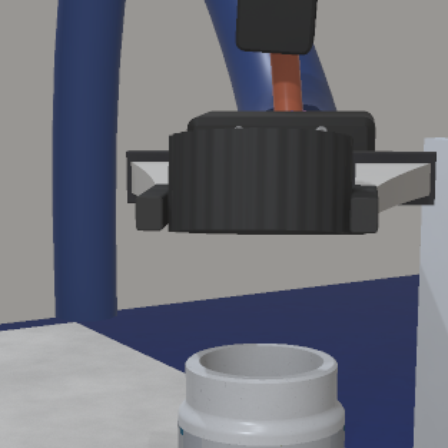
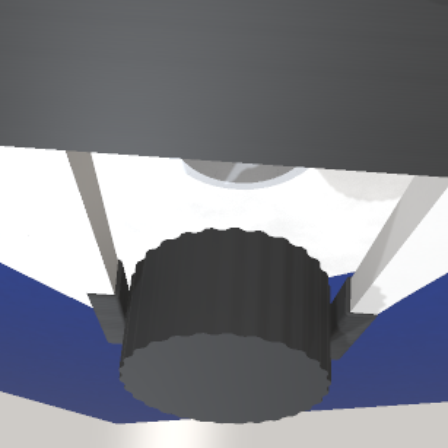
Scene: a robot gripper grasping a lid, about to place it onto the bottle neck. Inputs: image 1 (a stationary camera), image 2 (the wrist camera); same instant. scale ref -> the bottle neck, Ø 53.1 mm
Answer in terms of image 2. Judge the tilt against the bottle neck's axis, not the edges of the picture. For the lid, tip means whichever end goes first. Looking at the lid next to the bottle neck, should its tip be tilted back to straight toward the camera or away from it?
Its tip should be tilted back toward the camera.
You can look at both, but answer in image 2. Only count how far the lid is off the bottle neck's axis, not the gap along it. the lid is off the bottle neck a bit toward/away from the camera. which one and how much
away, 9 mm
